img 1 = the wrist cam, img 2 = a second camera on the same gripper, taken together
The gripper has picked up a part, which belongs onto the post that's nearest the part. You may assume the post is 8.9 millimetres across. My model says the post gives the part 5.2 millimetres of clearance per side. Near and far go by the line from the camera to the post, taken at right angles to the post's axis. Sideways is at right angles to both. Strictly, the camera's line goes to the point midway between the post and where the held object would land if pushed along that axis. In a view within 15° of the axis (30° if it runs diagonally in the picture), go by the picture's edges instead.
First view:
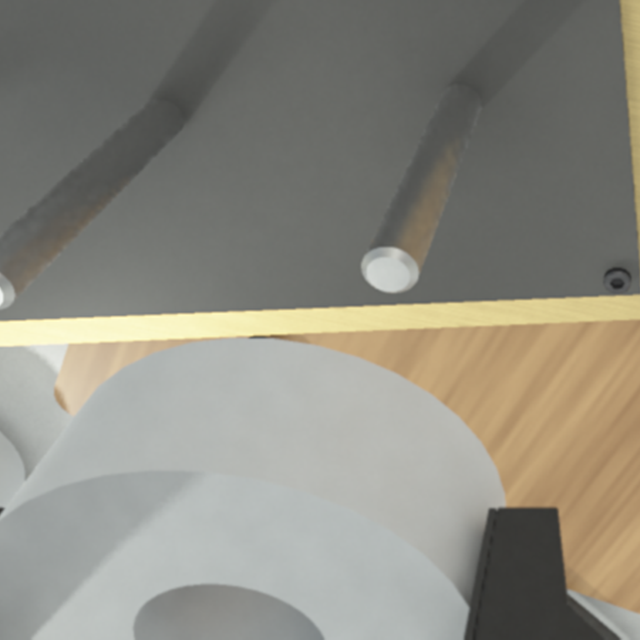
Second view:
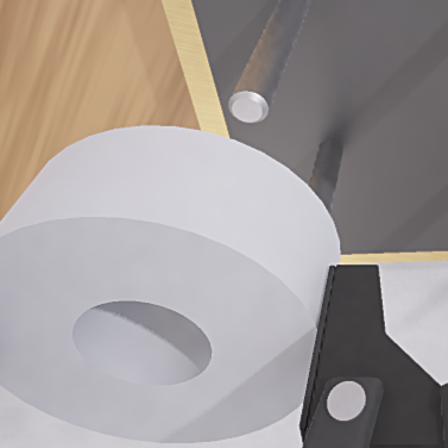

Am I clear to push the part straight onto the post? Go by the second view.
Yes. It's lined up and straight, so guide it straight on.
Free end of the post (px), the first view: (388, 274)
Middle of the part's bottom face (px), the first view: (292, 499)
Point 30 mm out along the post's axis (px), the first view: (326, 421)
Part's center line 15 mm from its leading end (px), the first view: (241, 621)
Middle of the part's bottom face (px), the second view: (187, 244)
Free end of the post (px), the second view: (247, 110)
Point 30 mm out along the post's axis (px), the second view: (201, 214)
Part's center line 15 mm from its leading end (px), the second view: (150, 329)
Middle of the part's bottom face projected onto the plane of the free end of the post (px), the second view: (252, 99)
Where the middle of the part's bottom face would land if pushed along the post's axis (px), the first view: (381, 290)
